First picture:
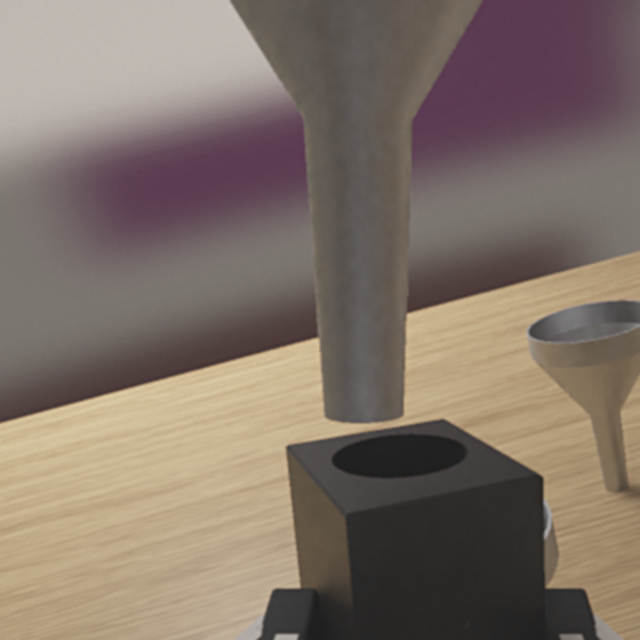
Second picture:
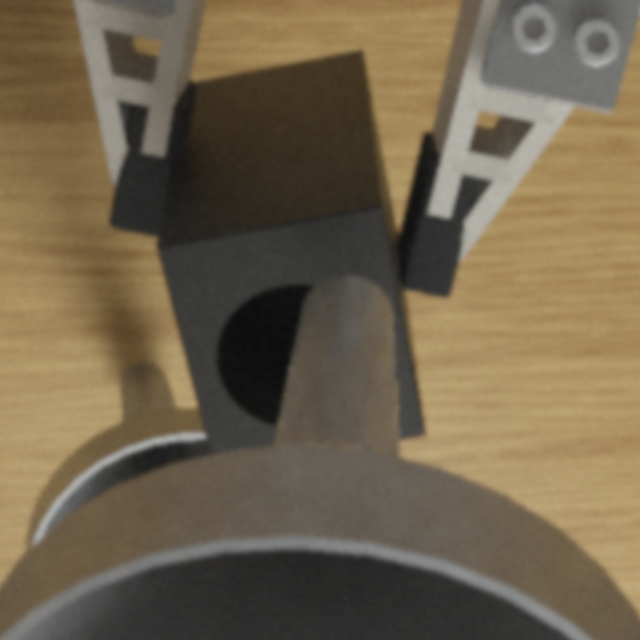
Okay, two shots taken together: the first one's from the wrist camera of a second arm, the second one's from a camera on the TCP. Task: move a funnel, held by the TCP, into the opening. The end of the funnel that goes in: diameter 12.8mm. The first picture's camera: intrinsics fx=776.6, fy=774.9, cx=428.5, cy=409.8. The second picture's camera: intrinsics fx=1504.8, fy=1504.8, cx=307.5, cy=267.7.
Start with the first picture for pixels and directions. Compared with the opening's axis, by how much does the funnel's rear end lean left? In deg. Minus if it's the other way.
-3.1

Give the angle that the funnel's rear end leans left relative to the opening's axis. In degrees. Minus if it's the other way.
-3.1

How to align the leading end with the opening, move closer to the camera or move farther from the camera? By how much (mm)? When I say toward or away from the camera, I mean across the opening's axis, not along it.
10.8 mm farther

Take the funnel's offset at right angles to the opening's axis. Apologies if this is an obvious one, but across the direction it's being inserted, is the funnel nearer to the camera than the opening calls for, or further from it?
nearer

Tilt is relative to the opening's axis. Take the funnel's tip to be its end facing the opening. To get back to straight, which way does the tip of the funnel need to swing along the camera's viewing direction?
Away from the camera

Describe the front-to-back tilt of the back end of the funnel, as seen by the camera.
Leaning away from the camera

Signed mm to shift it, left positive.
-4.5 mm

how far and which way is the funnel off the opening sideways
4.5 mm left
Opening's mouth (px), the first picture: [399, 454]
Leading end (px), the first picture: [364, 414]
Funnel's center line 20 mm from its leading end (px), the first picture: [360, 256]
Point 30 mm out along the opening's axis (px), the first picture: [386, 244]
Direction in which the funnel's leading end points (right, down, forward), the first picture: [0.00, 0.98, 0.21]
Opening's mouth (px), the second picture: [297, 358]
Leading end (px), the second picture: [347, 315]
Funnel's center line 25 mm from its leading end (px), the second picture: [338, 434]
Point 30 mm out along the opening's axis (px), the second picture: [295, 490]
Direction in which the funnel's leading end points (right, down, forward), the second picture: [0.06, -0.44, 0.90]
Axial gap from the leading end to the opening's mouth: 9.3 mm
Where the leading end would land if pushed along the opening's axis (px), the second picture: [345, 282]
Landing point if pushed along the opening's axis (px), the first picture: [369, 482]
